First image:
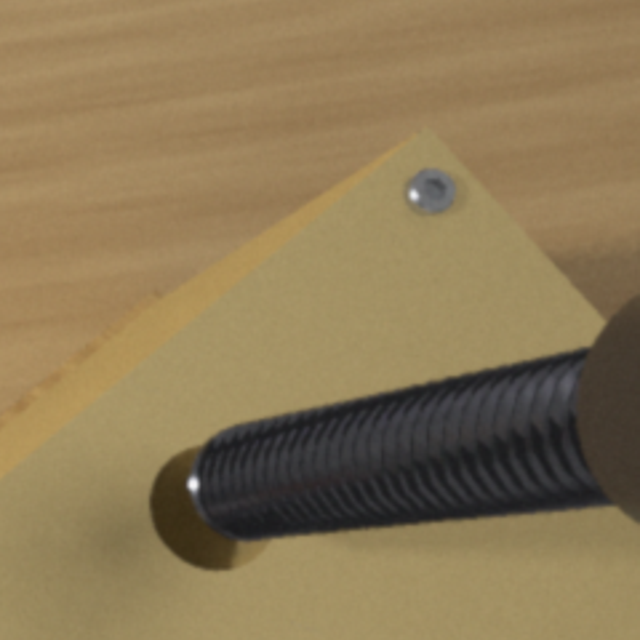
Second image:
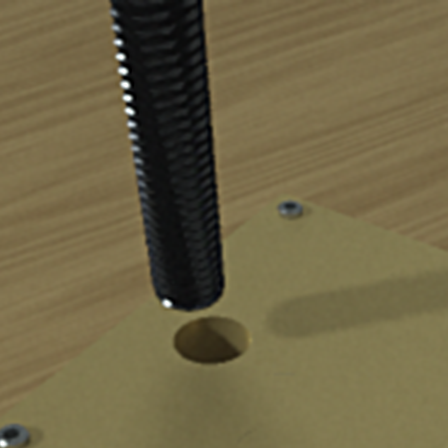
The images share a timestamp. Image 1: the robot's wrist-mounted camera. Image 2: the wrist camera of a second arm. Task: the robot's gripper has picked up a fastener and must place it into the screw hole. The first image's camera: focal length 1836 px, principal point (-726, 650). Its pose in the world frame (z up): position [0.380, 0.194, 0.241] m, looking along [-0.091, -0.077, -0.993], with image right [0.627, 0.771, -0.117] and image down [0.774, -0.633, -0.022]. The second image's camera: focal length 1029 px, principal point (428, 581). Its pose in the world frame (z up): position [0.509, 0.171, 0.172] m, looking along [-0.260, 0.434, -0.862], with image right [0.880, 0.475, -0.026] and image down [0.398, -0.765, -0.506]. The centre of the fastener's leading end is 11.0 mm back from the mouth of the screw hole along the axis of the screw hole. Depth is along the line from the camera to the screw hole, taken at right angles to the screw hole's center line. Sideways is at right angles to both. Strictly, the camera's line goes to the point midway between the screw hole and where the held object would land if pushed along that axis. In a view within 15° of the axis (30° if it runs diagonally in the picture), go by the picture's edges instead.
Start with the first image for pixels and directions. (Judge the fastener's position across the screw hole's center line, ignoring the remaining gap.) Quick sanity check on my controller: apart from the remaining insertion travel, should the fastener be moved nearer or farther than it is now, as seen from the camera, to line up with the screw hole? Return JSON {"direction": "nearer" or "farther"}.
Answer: {"direction": "farther"}

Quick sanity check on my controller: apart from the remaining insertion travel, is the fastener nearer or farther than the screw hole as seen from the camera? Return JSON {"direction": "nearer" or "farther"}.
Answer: {"direction": "nearer"}

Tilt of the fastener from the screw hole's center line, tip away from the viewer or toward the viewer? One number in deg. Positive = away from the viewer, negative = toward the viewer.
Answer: 3

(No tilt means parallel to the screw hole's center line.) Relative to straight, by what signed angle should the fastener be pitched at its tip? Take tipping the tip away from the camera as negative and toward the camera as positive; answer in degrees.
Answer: +3°

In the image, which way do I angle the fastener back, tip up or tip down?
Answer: Tip down

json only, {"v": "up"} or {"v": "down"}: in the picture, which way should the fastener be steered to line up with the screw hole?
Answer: {"v": "down"}

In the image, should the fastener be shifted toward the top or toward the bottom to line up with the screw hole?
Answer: Toward the bottom
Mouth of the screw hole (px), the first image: (213, 507)
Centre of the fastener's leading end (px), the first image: (245, 482)
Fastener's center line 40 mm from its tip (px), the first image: (529, 437)
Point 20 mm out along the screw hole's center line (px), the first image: (326, 462)
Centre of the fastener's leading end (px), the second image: (189, 288)
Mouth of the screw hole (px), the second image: (212, 339)
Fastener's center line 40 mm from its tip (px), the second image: (163, 58)
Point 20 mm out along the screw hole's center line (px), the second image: (199, 237)
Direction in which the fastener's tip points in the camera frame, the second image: [-0.11, 0.53, 0.84]
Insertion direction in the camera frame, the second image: [-0.06, 0.64, 0.77]
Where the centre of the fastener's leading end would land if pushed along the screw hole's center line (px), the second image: (196, 342)
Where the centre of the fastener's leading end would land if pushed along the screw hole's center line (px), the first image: (187, 506)
